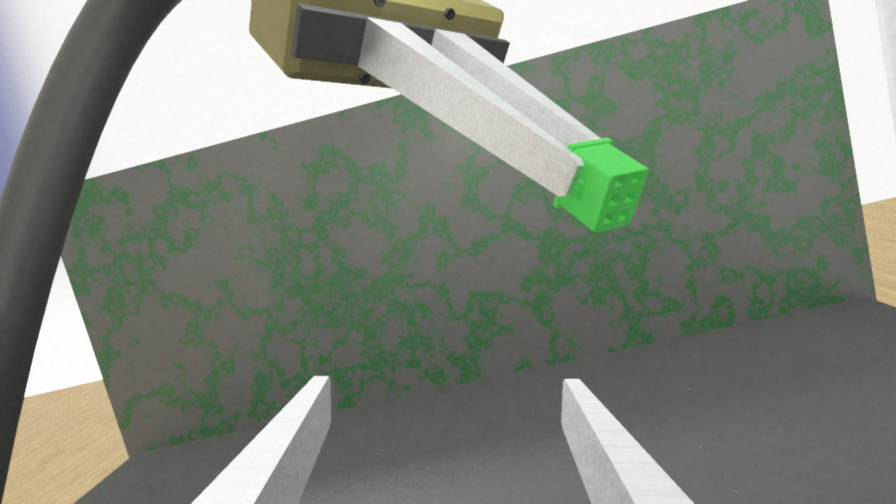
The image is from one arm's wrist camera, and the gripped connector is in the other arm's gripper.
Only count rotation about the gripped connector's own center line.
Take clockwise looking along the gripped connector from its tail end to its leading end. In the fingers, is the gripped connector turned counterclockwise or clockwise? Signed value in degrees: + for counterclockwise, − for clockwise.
-10
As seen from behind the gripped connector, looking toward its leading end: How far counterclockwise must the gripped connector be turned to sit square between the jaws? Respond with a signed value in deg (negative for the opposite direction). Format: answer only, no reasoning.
10
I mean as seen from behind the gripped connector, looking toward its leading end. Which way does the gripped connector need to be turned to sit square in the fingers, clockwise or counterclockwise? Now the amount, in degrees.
counterclockwise, 10 deg
